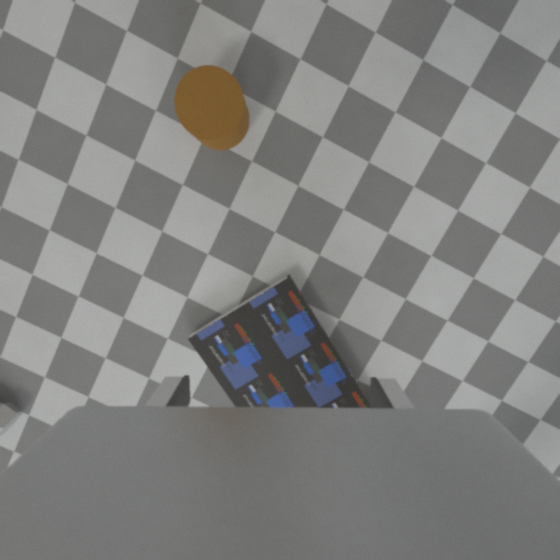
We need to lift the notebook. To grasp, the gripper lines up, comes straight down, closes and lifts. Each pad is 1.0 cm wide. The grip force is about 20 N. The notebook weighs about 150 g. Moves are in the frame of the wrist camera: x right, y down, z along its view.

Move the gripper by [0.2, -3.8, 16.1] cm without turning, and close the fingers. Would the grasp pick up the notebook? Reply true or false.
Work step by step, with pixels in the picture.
Open fingertips: [242, 279] and [321, 280]
Their height above the table: 1.0 cm
Way in: clear.
The fingers overlap it by 0.3 cm from their tips.
They meet a corner or a slope.
That's too steep for friction to hold.
Answer: false
